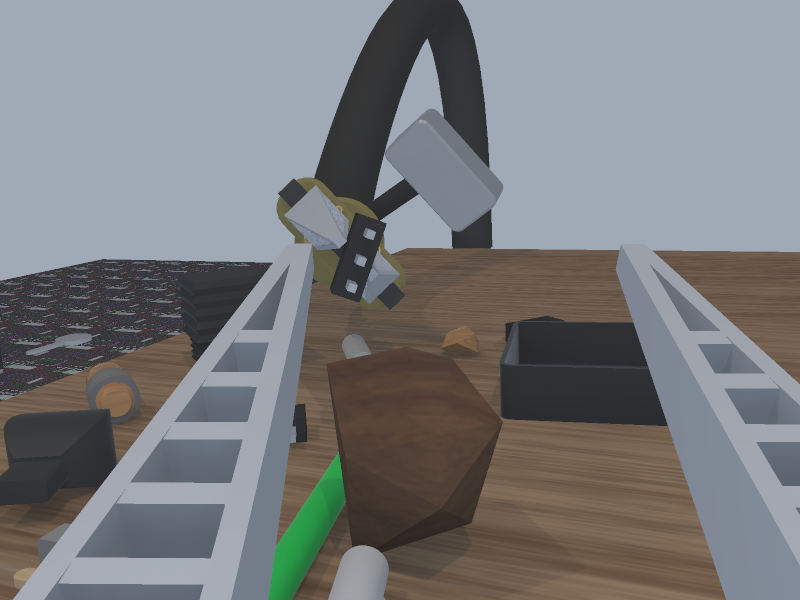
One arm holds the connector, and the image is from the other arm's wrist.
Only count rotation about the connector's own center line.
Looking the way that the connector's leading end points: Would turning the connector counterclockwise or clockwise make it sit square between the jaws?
Counterclockwise
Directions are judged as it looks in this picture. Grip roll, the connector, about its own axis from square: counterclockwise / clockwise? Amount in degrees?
Counterclockwise, 28 degrees
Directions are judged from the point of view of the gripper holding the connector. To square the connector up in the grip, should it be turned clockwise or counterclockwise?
Counterclockwise
